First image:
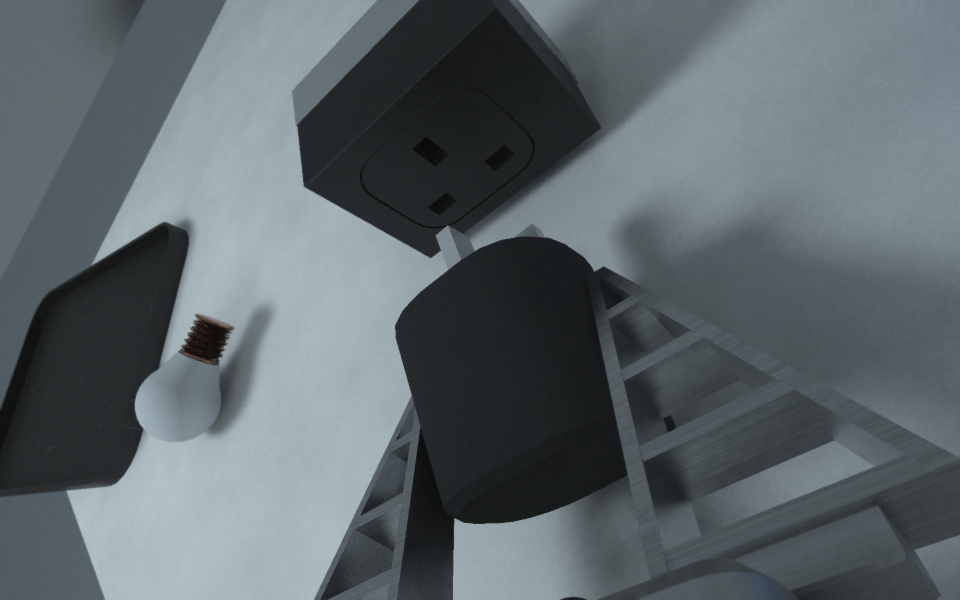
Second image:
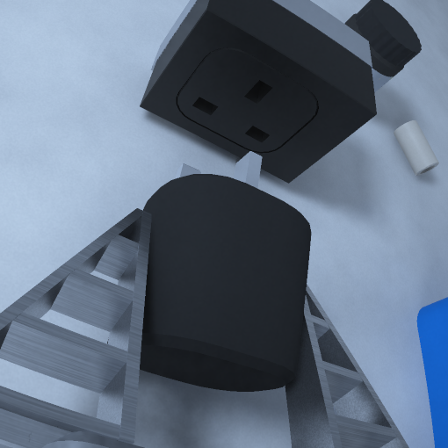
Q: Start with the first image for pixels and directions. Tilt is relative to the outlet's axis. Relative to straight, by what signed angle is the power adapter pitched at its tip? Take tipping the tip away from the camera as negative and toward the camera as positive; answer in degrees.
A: +3°

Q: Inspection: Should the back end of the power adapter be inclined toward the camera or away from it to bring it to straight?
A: The back end should be inclined 3° toward the camera.

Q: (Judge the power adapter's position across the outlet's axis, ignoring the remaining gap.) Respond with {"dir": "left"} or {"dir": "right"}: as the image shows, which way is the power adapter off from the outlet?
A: {"dir": "left"}

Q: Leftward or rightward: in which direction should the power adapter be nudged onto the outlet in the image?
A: Rightward

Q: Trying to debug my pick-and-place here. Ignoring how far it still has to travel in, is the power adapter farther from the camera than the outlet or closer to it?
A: Closer

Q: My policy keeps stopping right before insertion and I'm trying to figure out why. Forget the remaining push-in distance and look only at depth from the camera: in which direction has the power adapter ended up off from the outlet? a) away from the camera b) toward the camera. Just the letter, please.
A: b

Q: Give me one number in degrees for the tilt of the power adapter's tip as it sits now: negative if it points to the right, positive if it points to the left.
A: +3°
